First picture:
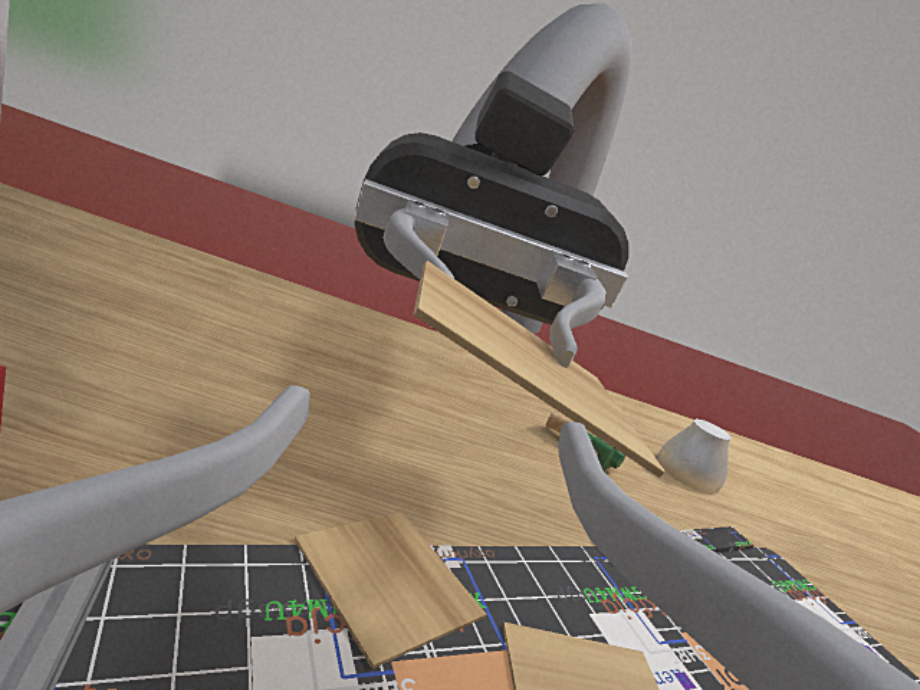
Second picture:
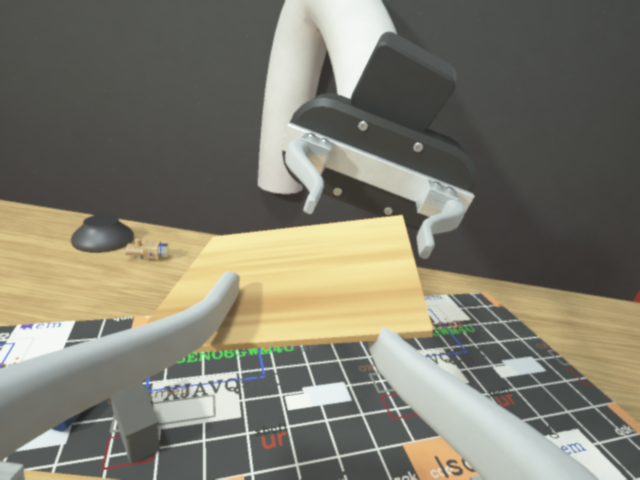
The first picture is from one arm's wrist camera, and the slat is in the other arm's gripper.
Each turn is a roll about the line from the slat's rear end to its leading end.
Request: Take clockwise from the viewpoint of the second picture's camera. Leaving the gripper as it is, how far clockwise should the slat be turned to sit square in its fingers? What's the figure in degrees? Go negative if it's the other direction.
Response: 16
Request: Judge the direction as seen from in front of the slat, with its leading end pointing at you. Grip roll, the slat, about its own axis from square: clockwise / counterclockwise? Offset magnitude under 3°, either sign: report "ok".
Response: clockwise
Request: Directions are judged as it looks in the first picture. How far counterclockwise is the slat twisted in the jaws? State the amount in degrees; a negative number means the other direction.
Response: -16
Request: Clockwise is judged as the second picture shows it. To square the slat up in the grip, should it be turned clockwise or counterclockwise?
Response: clockwise
